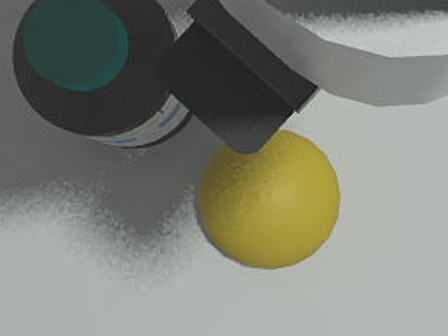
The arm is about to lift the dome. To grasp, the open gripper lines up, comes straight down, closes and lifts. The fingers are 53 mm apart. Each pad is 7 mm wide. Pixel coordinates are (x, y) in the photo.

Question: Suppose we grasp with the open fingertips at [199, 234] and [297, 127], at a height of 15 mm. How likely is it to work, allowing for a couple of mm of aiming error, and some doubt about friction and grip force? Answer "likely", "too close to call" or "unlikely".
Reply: too close to call
